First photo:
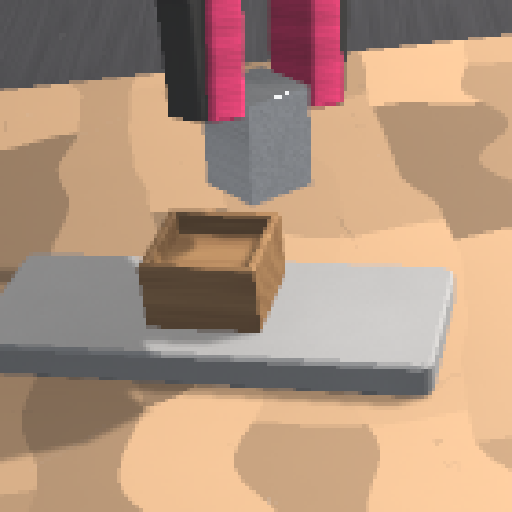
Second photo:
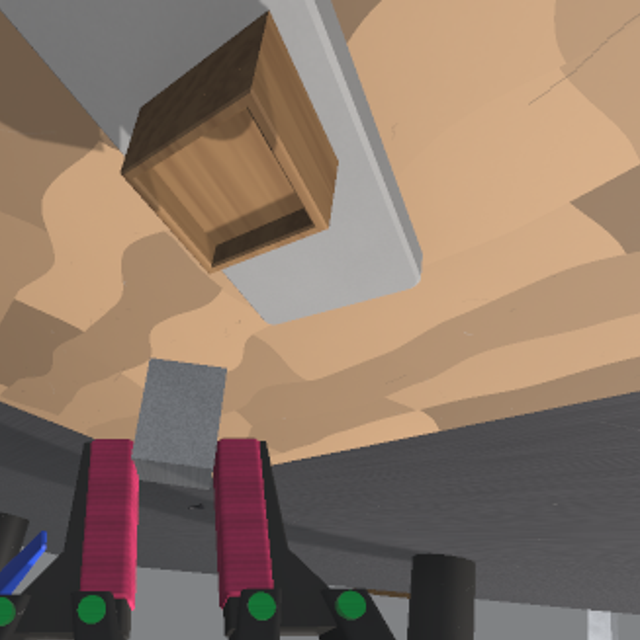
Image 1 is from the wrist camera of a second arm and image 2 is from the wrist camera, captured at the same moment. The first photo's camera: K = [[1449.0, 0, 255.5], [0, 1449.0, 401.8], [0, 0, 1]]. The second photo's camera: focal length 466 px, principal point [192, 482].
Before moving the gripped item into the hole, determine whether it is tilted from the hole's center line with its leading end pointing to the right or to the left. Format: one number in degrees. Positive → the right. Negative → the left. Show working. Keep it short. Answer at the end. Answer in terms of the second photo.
Leading end at [188, 381]
20 mm back along its center line: [174, 467]
If it were straight, that would be at [169, 466]
The difference has a component of 5.2 px to the right
At about 4.83 px/mm, that's 5.2 / 4.83 = 1.1 mm
Its tail end leans asin(1.1 / 20) = 3° that way, so its leading end points to the left
Final answer: -3
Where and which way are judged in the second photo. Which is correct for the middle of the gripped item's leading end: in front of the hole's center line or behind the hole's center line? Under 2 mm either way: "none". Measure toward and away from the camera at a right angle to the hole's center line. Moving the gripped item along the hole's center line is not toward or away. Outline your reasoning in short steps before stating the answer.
The second photo: leading end at [188, 381], hole at [225, 203]
The first photo: leading end at [259, 183], hole at [210, 238]
Let g be the gap along the axis, d the offset away from the second photo's camera, and s the offset to the right in the second photo
s ≈ 0.6 mm
In the second photo it looks 34.2 mm out along the axis: 0.69 g + 0.73 d = 34.2
In the first photo it looks 10.3 mm out along the axis: 0.88 g - 0.42 d + 0.22 s = 10.3
Solving: g = 23.4 mm, d = 24.8 mm
Final answer: Behind
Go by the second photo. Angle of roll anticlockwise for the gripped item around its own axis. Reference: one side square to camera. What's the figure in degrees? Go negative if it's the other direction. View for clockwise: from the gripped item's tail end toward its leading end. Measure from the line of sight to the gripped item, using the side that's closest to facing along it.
4
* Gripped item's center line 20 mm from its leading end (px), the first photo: [254, 93]
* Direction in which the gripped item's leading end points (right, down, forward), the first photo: [0.05, 0.83, 0.55]
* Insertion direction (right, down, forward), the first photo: [0.09, 0.81, 0.57]
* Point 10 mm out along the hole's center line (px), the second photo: [215, 247]
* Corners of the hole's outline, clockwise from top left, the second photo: [136, 179], [246, 110], [312, 226], [211, 266]
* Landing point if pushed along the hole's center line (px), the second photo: [208, 292]
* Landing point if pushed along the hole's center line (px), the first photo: [269, 278]
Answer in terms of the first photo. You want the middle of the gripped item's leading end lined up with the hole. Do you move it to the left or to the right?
Left
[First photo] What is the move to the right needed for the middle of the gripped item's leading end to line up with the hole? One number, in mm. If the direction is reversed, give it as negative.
-12.3
